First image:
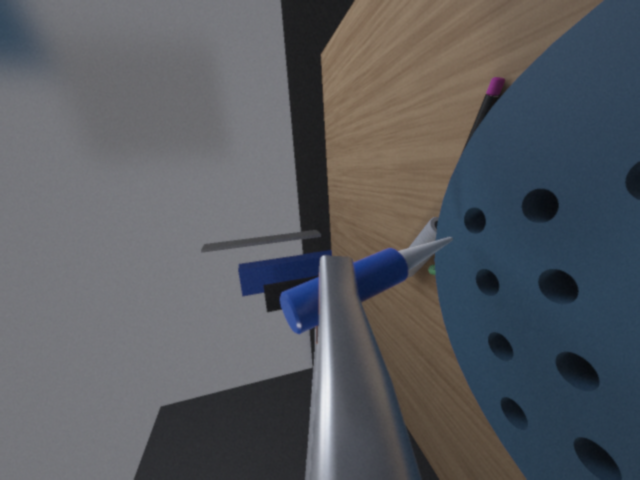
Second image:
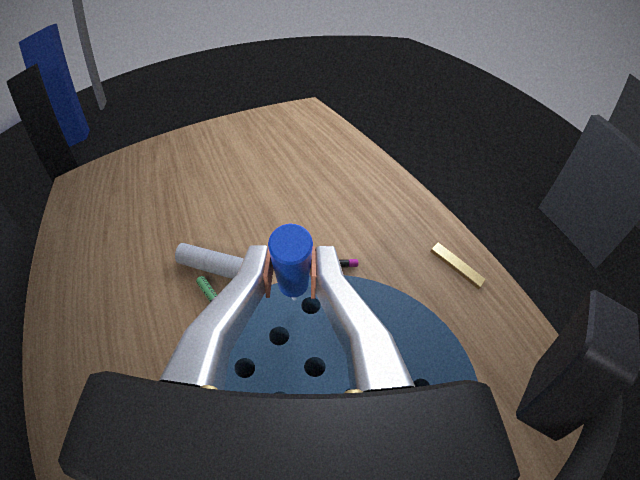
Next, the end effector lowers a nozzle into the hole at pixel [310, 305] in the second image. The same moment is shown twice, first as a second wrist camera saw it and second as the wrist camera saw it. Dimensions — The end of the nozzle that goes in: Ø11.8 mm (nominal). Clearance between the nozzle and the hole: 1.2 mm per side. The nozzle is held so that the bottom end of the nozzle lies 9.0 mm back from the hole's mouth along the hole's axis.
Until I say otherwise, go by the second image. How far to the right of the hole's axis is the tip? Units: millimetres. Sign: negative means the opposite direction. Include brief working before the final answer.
Tip at [294, 299], hole at [310, 305]
Gap along the axis ≈ 9.0 mm
Pushed straight in, it lands at [294, 304]
Its miss has a component of 16.0 px to the left
Scale that way ≈ 1.37 px/mm
Offset = 16.0 / 1.37 = 11.7 mm
Answer: -11.7

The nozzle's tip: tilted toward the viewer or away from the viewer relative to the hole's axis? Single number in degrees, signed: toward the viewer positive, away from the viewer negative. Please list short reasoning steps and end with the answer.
Tip at [294, 299]
50 mm back along its center line: [292, 279]
If it were straight, that would be at [292, 256]
The difference has a component of 20.6 px toward the viewer
At about 1.5 px/mm, that's 20.6 / 1.5 = 13.7 mm
Its rear end leans asin(13.7 / 50) = 16° that way, so its tip points away from the viewer
Answer: -16

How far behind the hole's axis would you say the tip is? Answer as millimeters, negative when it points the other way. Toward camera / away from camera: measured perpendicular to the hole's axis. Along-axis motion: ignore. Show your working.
The second image: tip at [294, 299], hole at [310, 305]
The first image: tip at [450, 238], hole at [474, 220]
Let g be the gap along the axis, d the offset away from the second image's camera, and s the offset to the right in the second image
s ≈ -11.7 mm
In the second image it looks 3.9 mm out along the axis: 0.46 g + 0.89 d + 0.05 s = 3.9
In the first image it looks 12.3 mm out along the axis: 0.71 g + 0.52 d - 0.48 s = 12.3
Solving: g = 9.2 mm, d = 0.3 mm
Answer: 0.3

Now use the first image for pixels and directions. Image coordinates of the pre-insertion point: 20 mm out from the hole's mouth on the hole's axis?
[442, 225]

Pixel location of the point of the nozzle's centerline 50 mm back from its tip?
[383, 270]

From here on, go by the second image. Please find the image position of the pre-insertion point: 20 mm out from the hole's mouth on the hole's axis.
[311, 291]

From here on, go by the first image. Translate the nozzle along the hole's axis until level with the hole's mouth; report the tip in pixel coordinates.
[464, 236]

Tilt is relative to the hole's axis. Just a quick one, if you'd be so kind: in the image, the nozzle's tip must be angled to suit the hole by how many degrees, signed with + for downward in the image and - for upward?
+11°

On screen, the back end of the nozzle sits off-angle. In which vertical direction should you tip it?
Up

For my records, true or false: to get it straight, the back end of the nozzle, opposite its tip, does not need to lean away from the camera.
False
